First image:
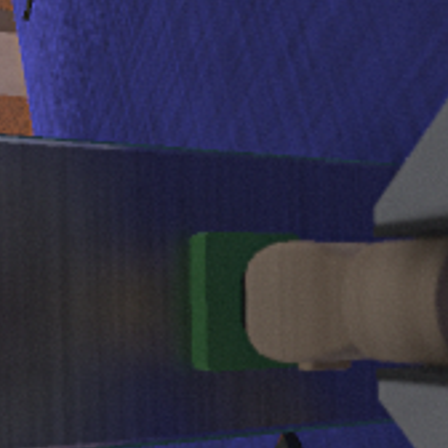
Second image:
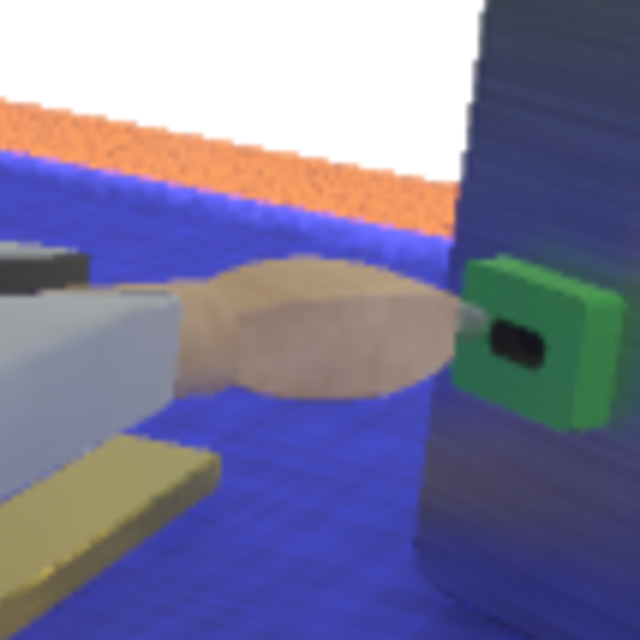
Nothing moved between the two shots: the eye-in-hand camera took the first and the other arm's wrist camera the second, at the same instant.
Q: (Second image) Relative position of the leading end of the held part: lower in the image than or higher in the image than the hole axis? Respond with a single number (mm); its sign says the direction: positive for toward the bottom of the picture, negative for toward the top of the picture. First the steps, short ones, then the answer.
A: Tip at x=464, y=317, hole at x=516, y=344
Gap along the axis ≈ 8.8 mm
Pushed straight in, it lands at x=519, y=312
Its miss has a component of 31.1 px toward the top of the picture
Scale that way ≈ 8.55 px/mm
Offset = 31.1 / 8.55 = 3.6 mm
So: -3.6
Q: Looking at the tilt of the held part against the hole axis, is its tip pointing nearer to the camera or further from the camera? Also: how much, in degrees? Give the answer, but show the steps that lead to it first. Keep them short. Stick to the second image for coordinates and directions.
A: If it were straight, the held part would be seen about 49° from end-on
It's seen about 49° from end-on
Its rear end leans 49 - 49 = 0°
So: 0 degrees
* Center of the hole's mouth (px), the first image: x=255, y=301
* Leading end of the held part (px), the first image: x=256, y=301
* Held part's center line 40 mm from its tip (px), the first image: x=401, y=301
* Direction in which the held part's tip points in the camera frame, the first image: [-0.59, -0.01, 0.81]
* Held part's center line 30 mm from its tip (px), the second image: x=253, y=333
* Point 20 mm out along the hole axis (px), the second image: x=386, y=355
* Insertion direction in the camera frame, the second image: [0.75, -0.02, 0.66]
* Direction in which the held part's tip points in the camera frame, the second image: [0.75, -0.02, 0.66]
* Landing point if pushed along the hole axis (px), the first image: x=232, y=302
